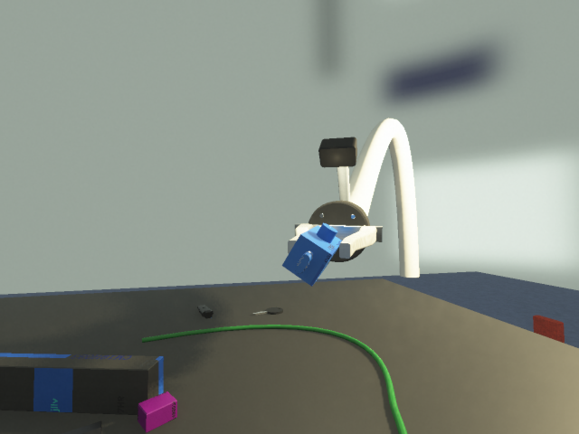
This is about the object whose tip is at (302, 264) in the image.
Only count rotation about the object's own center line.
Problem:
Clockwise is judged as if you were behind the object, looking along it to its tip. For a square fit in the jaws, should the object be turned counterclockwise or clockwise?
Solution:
clockwise
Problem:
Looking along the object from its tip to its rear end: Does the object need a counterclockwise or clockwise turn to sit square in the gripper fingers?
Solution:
counterclockwise
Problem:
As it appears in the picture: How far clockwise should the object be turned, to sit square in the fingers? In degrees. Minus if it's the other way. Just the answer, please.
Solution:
-30.7
